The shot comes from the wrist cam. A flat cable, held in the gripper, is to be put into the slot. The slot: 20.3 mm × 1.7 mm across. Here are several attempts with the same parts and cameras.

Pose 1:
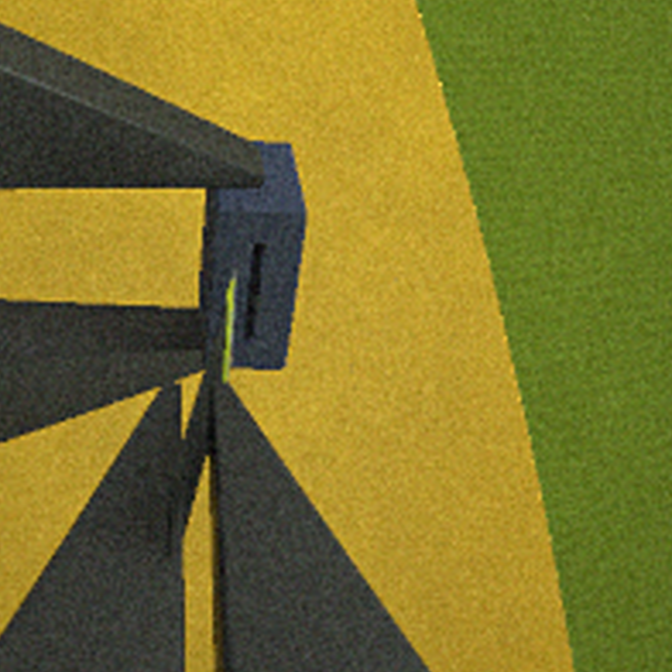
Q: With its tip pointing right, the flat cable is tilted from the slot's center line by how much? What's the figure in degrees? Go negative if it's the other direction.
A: 10
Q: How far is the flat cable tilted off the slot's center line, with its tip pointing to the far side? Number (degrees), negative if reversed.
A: 11
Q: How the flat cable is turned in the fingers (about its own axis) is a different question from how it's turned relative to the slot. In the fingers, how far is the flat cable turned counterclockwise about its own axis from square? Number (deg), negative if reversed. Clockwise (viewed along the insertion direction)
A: -1
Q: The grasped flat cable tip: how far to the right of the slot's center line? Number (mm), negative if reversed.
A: -3.8
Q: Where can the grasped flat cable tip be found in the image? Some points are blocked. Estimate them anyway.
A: (232, 321)
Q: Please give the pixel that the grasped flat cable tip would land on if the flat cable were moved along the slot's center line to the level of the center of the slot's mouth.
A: (230, 297)

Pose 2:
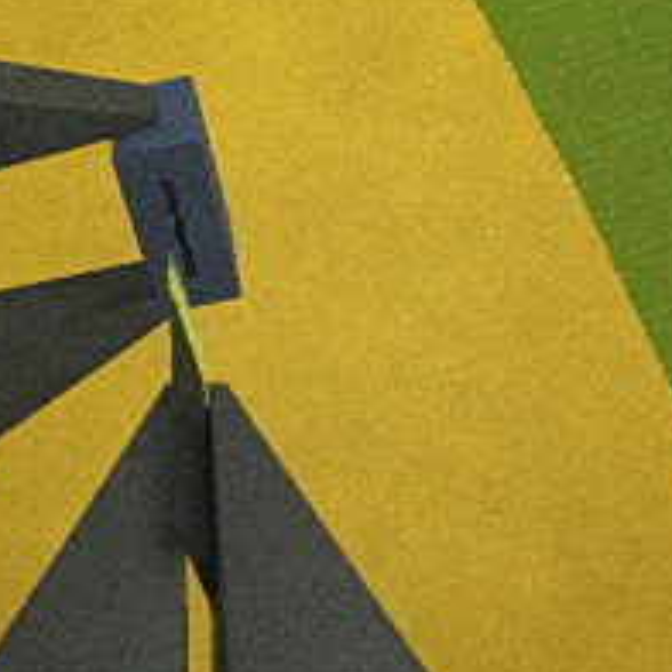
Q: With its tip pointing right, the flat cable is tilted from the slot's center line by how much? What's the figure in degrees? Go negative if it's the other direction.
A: 1
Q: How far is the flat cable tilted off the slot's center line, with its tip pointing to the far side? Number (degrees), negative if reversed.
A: 1
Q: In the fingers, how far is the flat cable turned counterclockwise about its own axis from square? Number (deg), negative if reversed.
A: 17
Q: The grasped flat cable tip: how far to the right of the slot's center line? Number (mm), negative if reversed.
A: 0.2
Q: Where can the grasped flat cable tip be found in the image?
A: (186, 300)
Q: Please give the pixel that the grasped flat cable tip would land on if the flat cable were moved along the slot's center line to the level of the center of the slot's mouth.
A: (182, 255)

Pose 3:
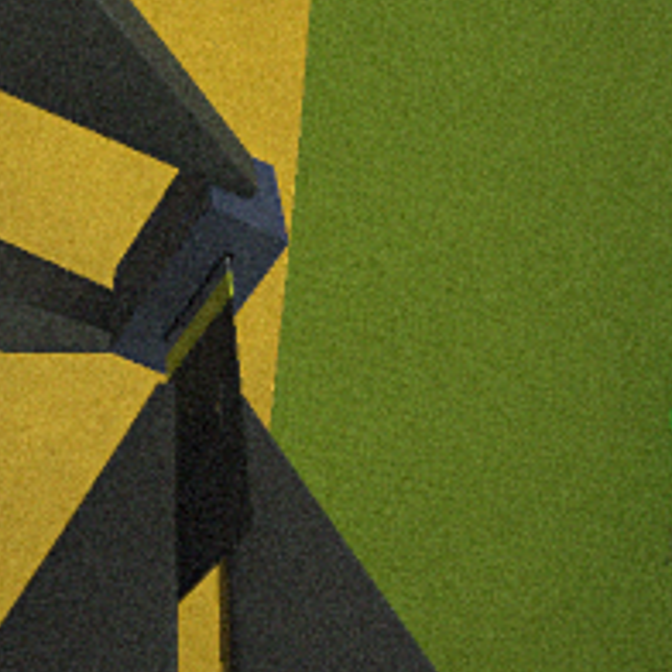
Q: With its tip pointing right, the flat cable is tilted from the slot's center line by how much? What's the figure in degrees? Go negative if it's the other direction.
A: 0
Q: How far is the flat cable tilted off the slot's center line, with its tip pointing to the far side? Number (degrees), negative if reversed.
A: 0
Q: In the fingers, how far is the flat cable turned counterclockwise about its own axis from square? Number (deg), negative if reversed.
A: -28
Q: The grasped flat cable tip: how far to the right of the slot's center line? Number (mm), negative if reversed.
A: 0.0
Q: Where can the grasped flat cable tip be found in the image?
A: (196, 300)
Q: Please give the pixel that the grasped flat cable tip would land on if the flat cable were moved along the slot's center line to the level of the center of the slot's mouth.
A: (196, 299)

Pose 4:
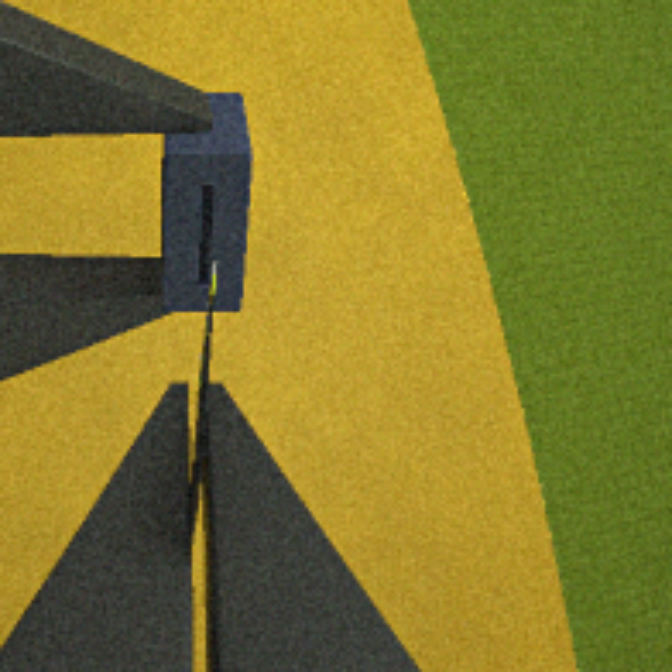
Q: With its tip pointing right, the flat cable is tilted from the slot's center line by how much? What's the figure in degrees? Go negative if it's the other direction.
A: 4
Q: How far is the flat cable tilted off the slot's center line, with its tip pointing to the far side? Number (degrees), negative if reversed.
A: 6
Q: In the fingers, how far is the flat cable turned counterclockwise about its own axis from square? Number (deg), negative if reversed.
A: -4
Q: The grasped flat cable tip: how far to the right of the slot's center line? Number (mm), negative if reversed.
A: -0.3
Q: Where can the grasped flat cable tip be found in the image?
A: (208, 312)
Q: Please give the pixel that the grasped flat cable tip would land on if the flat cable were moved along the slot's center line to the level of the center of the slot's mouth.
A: (204, 253)

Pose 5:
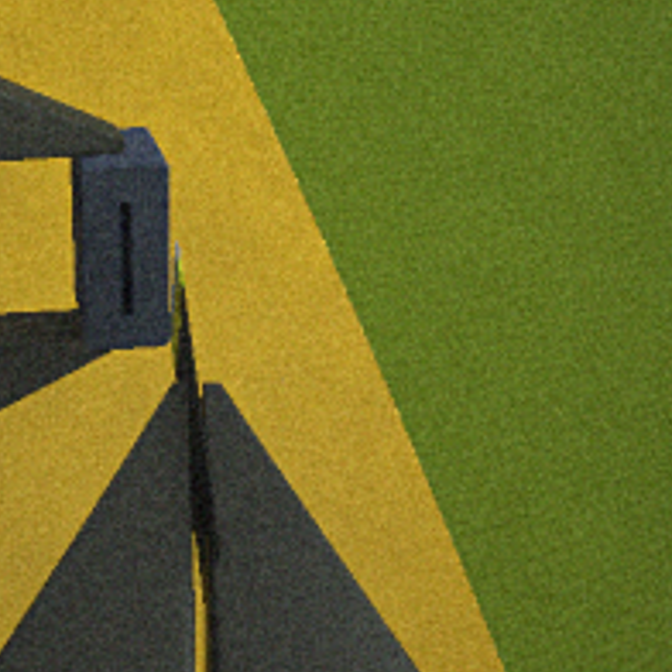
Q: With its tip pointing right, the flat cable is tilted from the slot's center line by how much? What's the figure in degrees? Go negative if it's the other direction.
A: 10
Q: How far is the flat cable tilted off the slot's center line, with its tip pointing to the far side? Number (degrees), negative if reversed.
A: -17
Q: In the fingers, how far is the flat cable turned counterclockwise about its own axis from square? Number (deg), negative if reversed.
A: -1
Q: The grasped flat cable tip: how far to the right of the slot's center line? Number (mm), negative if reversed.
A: 5.5
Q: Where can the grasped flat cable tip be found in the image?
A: (173, 287)
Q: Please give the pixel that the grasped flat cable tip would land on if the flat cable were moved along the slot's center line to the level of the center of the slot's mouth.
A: (162, 261)

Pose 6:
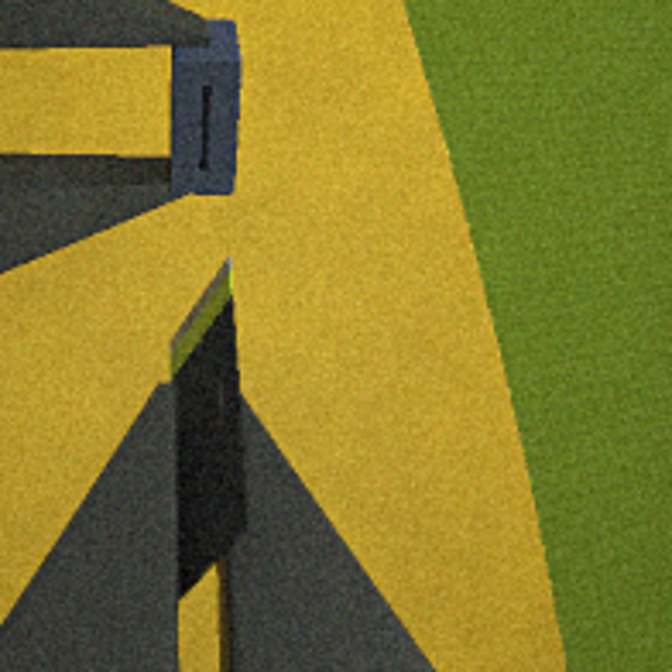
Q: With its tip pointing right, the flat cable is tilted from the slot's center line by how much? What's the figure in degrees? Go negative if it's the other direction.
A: 0
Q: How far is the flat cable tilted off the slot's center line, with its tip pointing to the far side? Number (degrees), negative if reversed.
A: 0
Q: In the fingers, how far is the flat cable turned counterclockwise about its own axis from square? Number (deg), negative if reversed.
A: -27
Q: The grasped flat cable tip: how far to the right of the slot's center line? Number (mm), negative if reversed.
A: -2.8
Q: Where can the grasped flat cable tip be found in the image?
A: (199, 300)
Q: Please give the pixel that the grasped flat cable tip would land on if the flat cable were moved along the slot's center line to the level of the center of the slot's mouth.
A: (190, 113)

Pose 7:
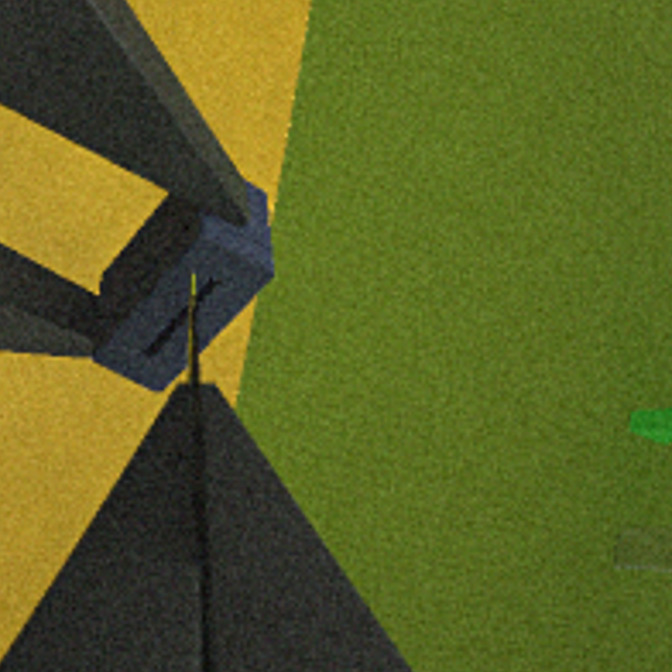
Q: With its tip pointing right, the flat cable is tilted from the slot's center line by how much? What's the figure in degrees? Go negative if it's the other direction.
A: -2
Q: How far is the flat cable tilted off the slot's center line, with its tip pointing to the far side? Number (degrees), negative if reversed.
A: 10
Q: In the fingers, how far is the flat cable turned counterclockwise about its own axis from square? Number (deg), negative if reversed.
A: 0
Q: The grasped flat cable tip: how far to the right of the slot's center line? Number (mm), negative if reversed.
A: 1.7
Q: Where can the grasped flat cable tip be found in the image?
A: (190, 315)
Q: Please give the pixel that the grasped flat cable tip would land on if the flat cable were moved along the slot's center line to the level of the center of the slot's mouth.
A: (190, 308)

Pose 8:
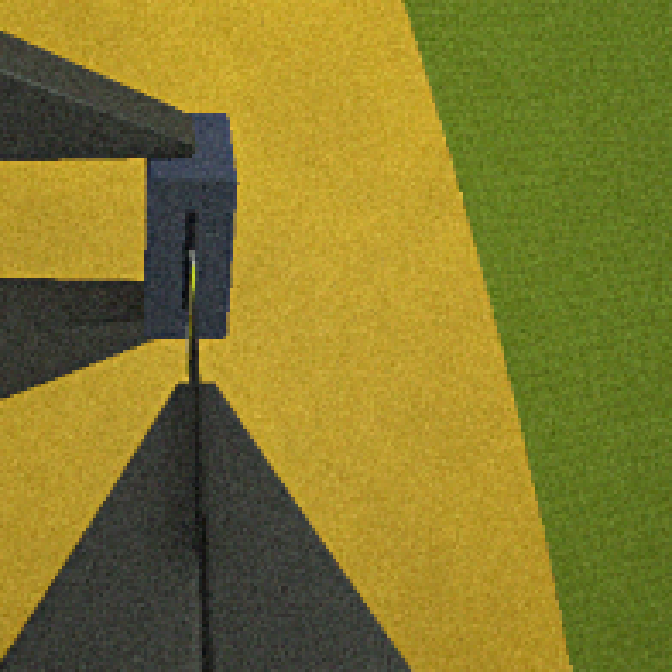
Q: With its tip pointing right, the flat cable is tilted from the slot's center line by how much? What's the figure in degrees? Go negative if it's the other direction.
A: 0
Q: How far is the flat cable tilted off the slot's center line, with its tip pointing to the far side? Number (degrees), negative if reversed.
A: 0
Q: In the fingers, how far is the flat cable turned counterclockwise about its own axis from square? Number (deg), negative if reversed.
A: 0
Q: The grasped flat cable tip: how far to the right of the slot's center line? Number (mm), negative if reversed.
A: 0.0
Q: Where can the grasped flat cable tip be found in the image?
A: (190, 300)
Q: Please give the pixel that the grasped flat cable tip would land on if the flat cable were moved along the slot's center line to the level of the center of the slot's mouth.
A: (188, 263)
